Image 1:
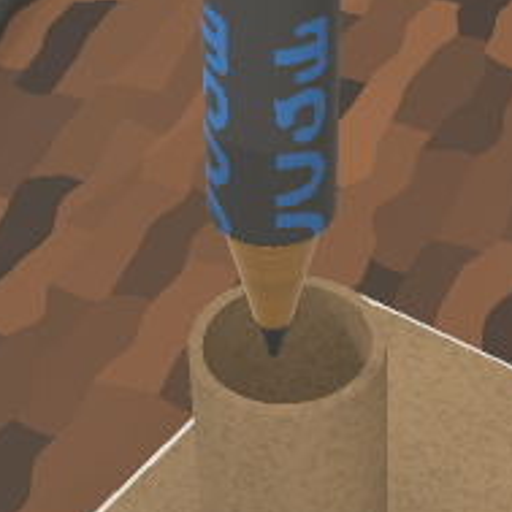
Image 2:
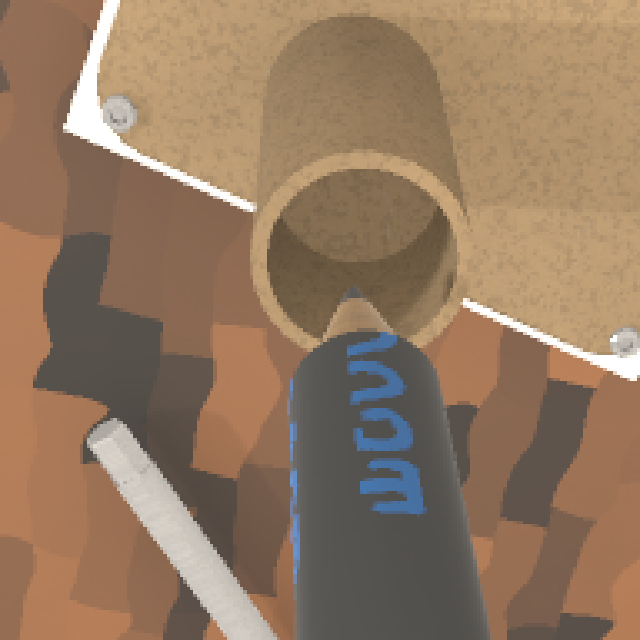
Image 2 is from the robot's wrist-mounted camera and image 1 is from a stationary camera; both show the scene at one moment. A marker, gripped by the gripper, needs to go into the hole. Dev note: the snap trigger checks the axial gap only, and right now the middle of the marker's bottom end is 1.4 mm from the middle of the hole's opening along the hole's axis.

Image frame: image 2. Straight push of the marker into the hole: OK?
No. Shift the marker 4 mm toward the viewer. Then guide it straight in.
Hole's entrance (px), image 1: (287,342)
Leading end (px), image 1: (273,351)
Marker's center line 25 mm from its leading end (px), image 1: (272,226)
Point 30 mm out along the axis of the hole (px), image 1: (281,191)
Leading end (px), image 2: (352,293)
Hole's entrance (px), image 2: (362,263)
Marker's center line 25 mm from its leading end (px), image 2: (363,383)
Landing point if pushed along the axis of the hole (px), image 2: (352,288)
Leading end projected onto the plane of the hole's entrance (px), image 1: (273,358)
